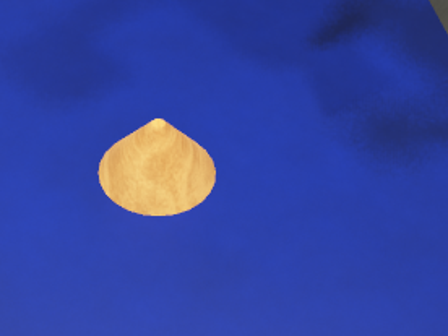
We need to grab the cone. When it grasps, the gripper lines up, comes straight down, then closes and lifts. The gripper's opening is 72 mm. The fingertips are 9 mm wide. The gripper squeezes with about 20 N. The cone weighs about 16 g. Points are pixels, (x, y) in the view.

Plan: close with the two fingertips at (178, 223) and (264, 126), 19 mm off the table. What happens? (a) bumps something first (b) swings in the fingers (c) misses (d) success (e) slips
c
